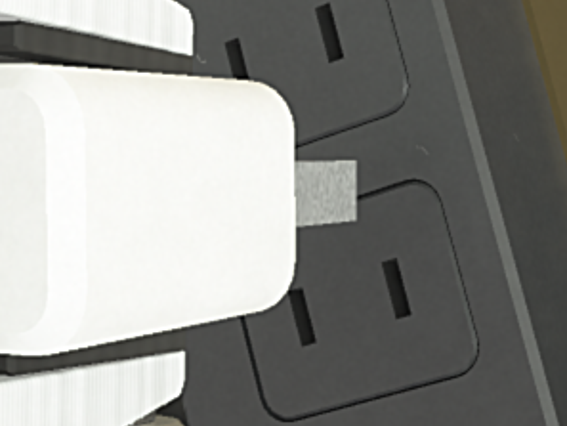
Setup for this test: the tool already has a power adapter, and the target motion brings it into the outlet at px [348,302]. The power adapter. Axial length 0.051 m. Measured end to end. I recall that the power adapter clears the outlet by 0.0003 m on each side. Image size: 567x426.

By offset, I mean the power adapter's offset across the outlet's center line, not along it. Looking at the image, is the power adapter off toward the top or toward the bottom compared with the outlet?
It's off toward the top of the image.
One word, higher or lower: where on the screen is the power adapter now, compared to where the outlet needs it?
higher
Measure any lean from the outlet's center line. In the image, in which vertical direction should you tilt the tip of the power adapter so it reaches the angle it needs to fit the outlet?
Down
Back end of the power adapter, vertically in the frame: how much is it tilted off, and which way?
3°, down
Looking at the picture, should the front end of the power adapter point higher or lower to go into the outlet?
lower
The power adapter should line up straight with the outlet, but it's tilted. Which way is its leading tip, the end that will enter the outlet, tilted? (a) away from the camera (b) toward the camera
b
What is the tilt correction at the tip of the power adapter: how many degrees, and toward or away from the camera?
2° away from the camera
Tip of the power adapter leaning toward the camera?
Yes
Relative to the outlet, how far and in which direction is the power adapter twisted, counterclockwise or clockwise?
It's twisted 18° clockwise.
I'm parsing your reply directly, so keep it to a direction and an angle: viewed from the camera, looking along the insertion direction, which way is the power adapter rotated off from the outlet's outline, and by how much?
clockwise 18°
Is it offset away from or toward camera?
Toward
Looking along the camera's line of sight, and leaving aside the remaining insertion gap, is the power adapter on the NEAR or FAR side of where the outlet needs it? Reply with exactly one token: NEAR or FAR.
NEAR
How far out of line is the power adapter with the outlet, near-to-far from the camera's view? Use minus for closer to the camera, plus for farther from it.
-1 mm
